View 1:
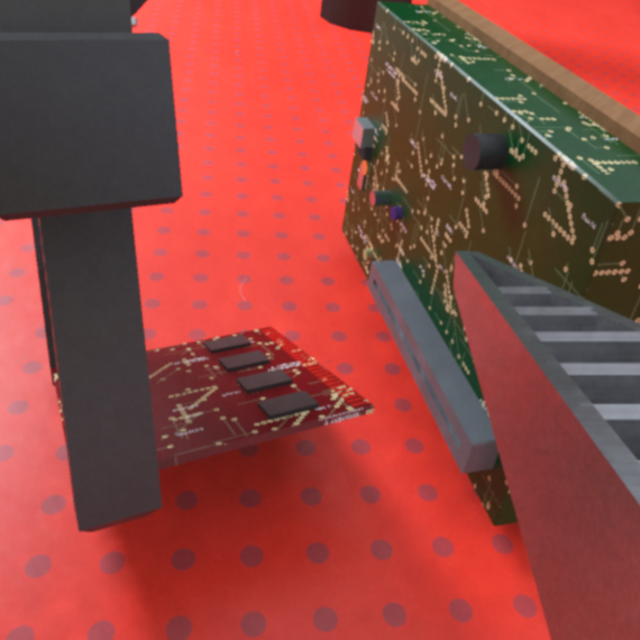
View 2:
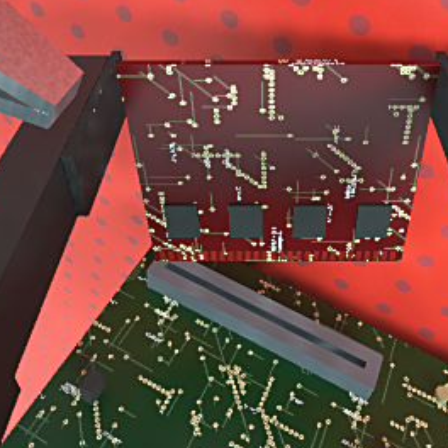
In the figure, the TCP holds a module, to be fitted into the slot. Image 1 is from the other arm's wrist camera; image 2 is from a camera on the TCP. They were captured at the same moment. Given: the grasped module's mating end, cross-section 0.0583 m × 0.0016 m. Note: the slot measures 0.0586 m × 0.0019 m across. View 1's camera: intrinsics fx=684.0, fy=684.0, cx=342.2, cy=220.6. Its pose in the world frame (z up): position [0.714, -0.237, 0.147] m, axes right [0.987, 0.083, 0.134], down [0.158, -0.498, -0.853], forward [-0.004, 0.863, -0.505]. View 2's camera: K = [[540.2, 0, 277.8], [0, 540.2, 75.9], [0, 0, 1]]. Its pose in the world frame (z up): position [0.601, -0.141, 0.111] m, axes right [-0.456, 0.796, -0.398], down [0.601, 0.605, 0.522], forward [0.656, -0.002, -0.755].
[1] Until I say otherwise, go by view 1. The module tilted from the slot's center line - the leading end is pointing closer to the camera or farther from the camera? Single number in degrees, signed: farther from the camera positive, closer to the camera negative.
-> 6
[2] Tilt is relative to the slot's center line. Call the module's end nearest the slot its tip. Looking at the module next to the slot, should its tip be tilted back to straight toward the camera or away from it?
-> Its tip should be tilted back toward the camera.
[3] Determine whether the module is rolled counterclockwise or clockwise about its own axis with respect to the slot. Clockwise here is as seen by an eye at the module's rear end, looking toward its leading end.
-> counterclockwise
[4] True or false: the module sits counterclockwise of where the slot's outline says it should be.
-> True.
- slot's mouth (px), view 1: (410, 352)
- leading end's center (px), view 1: (315, 362)
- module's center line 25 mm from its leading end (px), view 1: (211, 385)
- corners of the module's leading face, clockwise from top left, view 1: (273, 327), (371, 402), (372, 410), (273, 332)
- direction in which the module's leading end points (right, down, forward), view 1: [0.90, -0.12, 0.42]
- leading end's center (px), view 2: (278, 258)
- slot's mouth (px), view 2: (261, 312)
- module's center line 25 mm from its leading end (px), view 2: (278, 184)
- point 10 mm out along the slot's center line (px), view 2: (265, 292)
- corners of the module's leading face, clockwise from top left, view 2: (160, 256), (396, 256), (397, 261), (159, 261)
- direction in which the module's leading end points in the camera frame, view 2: [0.00, 0.83, 0.56]
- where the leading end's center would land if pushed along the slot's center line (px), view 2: (265, 310)
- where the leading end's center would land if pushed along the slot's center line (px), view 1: (408, 353)
